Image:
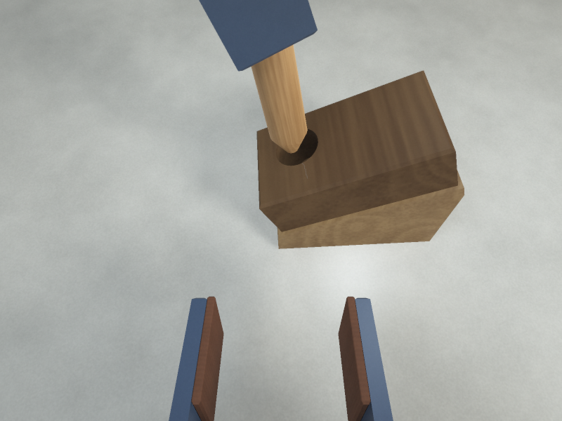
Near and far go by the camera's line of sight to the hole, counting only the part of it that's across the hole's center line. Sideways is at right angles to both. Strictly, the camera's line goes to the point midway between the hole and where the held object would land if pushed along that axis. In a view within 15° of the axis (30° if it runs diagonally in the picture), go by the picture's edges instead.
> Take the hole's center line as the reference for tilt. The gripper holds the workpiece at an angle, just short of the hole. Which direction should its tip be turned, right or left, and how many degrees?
Right, 15.5 degrees
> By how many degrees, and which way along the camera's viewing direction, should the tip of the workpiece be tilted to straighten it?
2.3° away from the camera
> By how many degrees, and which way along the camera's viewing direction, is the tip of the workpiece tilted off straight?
2.3° toward the camera
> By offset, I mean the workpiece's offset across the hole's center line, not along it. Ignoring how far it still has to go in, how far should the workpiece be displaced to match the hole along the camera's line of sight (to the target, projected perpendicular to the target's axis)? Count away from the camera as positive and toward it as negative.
+4 mm
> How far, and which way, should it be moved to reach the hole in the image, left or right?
2 mm right
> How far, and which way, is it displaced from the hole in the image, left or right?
2 mm left
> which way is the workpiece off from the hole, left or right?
left
